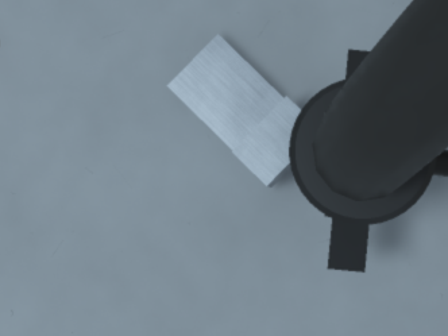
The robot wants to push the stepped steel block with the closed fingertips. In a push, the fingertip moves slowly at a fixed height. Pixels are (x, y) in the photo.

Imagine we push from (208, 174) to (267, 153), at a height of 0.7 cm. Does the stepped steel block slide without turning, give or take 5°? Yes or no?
No
